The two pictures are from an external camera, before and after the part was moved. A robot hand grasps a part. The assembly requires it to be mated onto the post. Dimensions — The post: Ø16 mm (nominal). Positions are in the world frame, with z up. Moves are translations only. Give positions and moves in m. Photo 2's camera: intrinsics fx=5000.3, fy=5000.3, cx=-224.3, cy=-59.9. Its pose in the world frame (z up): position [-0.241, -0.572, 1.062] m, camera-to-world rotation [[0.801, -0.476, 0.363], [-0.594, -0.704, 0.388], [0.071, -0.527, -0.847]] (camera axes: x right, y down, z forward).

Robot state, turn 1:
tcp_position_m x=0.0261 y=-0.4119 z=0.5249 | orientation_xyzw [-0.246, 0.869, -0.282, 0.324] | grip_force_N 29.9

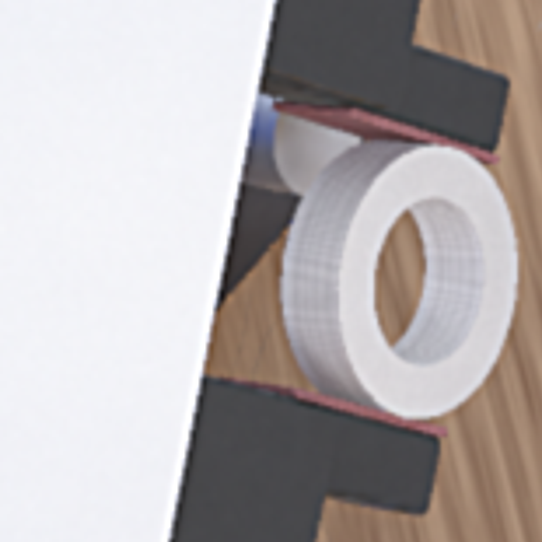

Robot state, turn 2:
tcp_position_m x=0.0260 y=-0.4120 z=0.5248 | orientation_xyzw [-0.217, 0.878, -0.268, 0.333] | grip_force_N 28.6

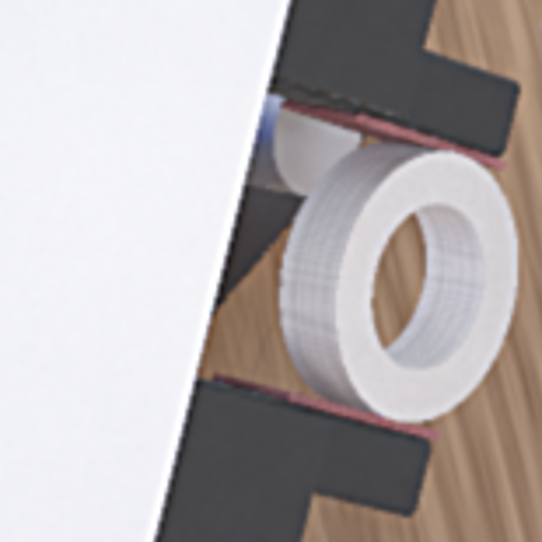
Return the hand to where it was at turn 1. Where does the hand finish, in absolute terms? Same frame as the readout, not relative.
x=0.0261 y=-0.4119 z=0.5249
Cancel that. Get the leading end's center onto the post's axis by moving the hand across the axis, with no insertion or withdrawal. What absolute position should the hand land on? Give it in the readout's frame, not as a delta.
x=0.0390 y=-0.4041 z=0.5303
